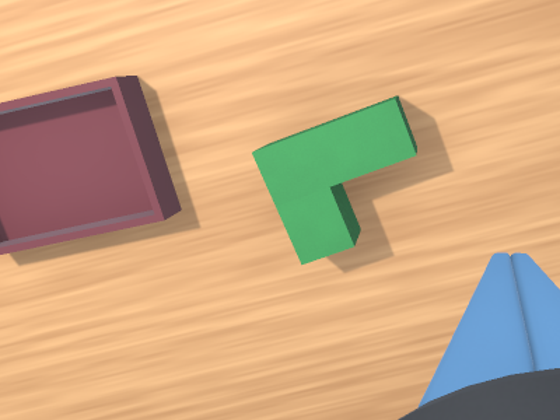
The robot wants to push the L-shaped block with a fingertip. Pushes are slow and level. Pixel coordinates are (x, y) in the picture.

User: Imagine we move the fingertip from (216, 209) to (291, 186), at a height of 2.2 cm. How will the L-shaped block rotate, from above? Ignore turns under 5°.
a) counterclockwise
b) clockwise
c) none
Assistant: c
